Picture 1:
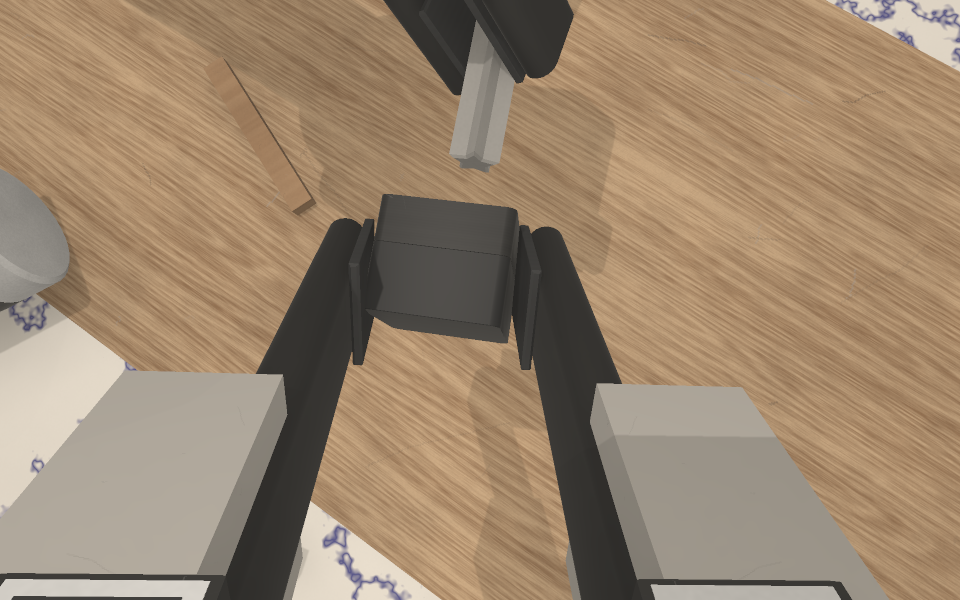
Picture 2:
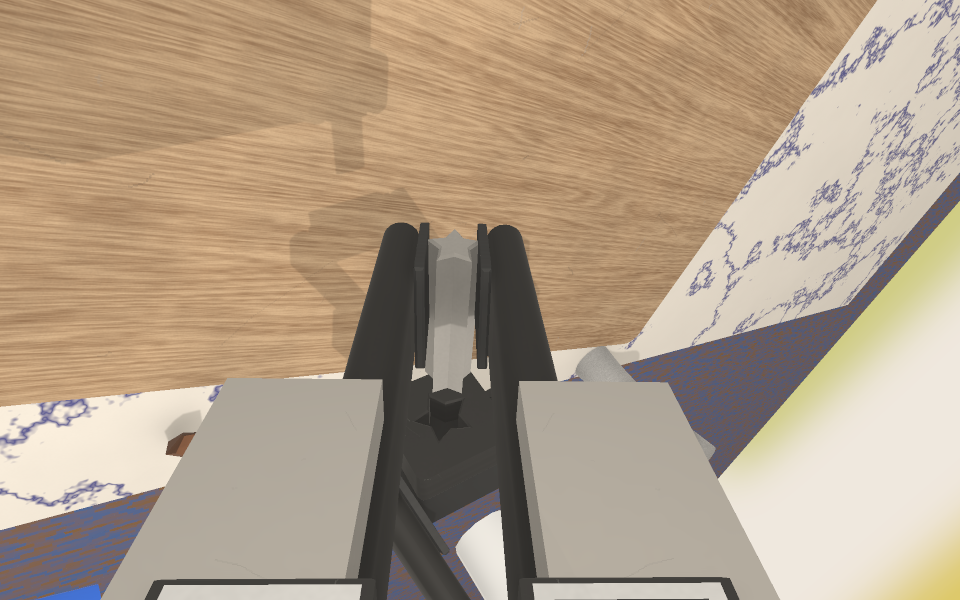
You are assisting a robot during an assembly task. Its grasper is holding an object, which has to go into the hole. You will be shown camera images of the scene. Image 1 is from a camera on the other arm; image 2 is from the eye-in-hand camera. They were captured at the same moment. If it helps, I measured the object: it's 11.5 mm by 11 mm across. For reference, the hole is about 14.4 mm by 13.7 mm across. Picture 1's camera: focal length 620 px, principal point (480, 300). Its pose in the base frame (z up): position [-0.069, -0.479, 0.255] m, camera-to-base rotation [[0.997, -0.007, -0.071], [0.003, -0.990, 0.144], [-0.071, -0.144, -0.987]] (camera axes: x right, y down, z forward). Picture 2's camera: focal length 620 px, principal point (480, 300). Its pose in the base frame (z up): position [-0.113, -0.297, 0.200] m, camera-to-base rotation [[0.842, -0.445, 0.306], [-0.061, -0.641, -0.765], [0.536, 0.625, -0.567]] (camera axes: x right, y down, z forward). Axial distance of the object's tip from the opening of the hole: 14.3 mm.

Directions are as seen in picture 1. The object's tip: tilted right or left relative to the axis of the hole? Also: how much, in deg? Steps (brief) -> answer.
Tip at (473, 163)
20 mm back along its center line: (489, 83)
If it were straight, that would be at (486, 83)
The difference has a component of 2.7 px right
At about 4.29 px/mm, that's 2.7 / 4.29 = 0.6 mm
Its back end leans asin(0.6 / 20) = 2° that way, so its tip points left
Final answer: 2° left
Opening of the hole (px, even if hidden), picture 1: (457, 222)
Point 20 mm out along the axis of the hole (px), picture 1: (470, 139)
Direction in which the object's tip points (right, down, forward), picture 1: [-0.18, 0.97, -0.16]
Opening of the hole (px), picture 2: (442, 416)
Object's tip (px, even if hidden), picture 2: (447, 378)
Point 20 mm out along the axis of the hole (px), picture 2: (442, 367)
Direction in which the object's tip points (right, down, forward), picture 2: [-0.07, 0.73, 0.68]
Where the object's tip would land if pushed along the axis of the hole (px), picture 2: (447, 412)
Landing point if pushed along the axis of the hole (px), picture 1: (464, 223)
